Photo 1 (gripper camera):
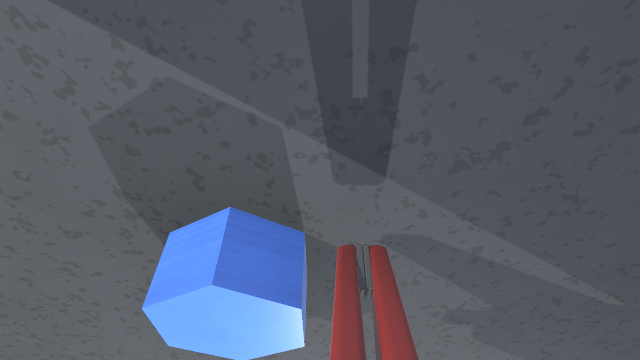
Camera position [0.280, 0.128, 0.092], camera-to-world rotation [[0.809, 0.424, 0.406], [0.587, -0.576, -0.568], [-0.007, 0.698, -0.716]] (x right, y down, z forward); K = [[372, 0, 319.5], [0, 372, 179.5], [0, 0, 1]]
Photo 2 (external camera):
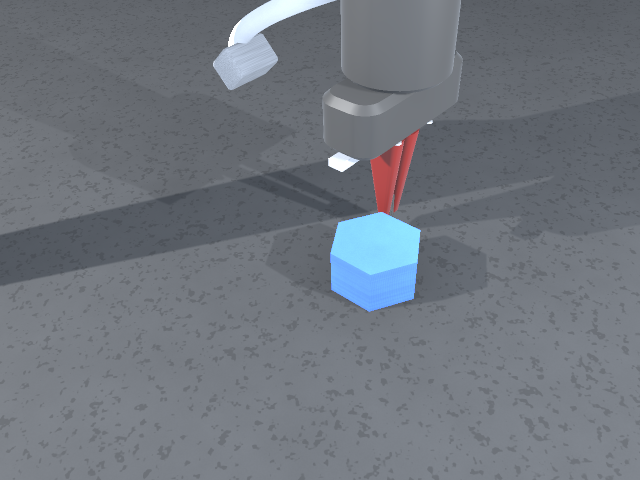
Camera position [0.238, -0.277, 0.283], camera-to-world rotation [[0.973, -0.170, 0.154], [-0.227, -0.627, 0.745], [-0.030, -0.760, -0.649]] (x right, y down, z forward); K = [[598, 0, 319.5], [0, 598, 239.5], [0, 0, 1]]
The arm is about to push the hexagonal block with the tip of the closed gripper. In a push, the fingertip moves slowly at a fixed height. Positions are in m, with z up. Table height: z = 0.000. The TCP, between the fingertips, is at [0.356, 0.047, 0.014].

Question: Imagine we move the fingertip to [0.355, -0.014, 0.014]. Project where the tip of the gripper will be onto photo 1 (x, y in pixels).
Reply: [269, 312]

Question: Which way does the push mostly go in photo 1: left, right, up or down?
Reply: left

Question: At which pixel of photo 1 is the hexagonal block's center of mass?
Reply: [236, 289]

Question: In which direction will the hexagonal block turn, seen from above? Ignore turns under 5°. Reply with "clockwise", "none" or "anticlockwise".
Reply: clockwise

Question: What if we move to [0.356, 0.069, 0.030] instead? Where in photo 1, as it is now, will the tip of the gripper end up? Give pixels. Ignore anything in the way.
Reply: [413, 261]

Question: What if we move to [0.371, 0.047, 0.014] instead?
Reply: [391, 262]

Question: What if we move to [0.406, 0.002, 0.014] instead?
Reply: [379, 330]

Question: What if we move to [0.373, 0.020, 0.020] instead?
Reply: [351, 310]

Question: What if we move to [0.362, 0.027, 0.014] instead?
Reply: [339, 278]
